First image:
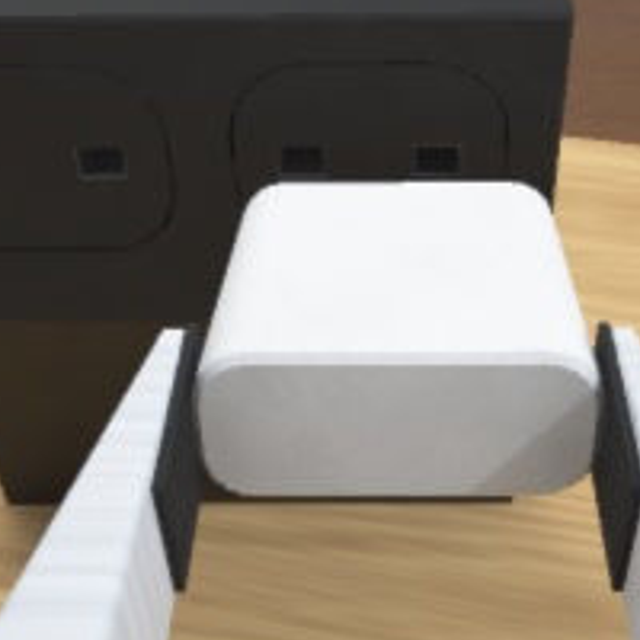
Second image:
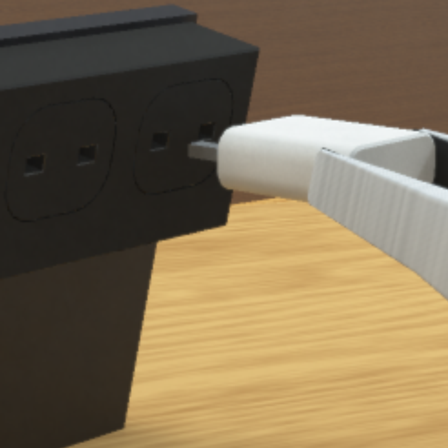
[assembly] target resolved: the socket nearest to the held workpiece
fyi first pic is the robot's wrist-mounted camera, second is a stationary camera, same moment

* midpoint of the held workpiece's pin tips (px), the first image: (397, 195)
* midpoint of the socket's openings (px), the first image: (369, 161)
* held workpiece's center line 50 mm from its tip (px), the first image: (397, 362)
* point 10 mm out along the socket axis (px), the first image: (368, 197)
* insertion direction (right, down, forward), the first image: [0.01, -0.66, 0.75]
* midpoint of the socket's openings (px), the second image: (184, 136)
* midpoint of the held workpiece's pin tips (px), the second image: (217, 144)
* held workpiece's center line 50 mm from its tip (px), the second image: (352, 165)
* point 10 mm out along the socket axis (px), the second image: (208, 146)
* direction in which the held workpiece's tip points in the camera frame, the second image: [-0.68, -0.11, 0.72]
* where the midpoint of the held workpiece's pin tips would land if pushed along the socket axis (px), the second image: (193, 134)
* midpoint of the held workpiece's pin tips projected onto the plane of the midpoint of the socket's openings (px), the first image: (397, 161)
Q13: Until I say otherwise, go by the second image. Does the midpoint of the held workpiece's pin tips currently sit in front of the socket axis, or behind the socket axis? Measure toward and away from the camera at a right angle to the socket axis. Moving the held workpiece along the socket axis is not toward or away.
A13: behind
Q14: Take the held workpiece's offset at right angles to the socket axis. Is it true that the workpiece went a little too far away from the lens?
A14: Yes
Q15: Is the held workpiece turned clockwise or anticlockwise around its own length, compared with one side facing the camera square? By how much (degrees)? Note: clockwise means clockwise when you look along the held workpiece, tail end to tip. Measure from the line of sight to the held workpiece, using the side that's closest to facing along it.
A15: anticlockwise, 13°
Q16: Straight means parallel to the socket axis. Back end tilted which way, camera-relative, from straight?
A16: Toward the camera.
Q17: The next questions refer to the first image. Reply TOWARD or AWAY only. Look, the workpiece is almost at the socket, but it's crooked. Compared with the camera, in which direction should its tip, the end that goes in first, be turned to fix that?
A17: TOWARD
